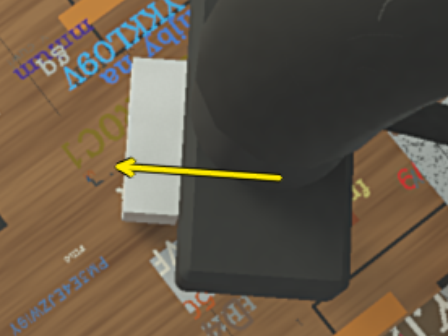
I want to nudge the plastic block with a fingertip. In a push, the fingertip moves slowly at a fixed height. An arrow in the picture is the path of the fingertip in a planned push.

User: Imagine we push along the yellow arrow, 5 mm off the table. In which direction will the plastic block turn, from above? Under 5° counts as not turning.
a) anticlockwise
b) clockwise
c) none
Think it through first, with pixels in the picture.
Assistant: The push goes from [279, 177] to [119, 166].
In the picture, it goes mostly left.
The center of mass is at [154, 141].
The push's line passes below the center of mass.
Pushing left, below the center of mass, turns it clockwise.
Answer: b
